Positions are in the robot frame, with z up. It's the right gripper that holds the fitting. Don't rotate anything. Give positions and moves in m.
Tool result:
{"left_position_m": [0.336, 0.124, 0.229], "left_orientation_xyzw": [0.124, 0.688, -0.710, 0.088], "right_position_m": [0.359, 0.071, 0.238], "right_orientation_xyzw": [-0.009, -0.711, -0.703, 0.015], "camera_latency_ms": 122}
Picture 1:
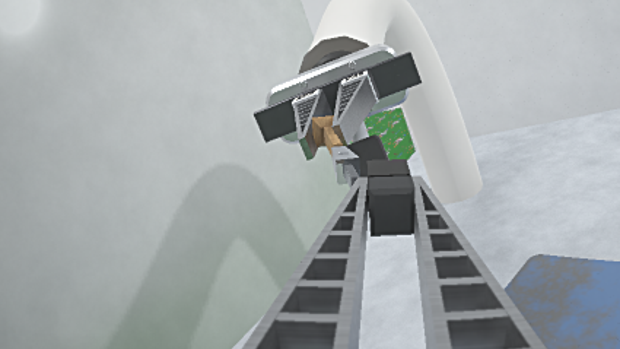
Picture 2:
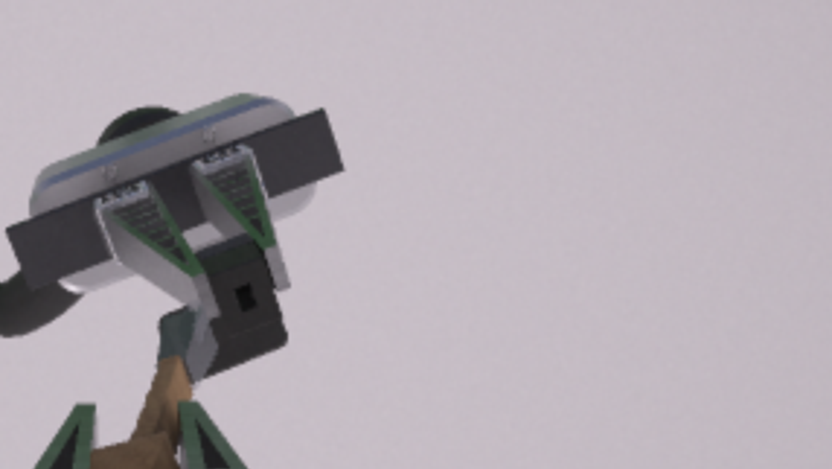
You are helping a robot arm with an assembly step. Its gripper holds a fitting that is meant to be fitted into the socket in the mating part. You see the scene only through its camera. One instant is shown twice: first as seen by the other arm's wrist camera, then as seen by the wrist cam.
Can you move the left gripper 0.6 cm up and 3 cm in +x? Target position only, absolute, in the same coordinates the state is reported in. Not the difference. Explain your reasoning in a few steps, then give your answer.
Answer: Now at [0.336, 0.124, 0.229]
Move by [0.030, 0.000, 0.006]
x: 0.336 + 0.030 = 0.366
y: 0.124 + 0.000 = 0.124
z: 0.229 + 0.006 = 0.235
Answer: [0.366, 0.124, 0.235]

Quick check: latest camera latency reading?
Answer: 122 ms
